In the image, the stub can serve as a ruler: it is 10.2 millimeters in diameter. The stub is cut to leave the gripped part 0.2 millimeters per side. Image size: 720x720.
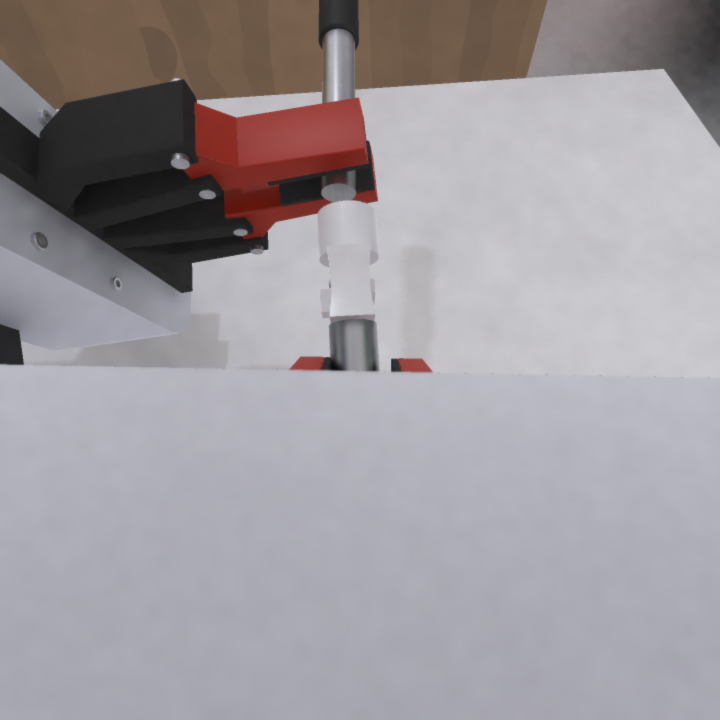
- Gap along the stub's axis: 7 mm

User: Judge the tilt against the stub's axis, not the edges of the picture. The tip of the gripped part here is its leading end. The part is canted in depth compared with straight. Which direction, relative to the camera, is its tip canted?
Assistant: Toward the camera

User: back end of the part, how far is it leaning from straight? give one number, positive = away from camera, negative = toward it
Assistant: +2.8°
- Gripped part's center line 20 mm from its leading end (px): [350, 280]
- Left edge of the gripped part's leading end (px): [317, 215]
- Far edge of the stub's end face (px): [338, 202]
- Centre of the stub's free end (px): [338, 193]

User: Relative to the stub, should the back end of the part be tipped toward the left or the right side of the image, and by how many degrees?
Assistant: Toward the left side, 2.7 degrees

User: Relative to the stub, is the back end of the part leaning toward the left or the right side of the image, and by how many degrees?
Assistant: Toward the right side, 2.7 degrees
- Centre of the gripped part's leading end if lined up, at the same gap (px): [338, 215]
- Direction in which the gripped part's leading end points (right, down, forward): [-0.06, -0.98, 0.18]
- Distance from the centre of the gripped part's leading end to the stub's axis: 2 mm
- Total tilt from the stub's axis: 3.9 deg
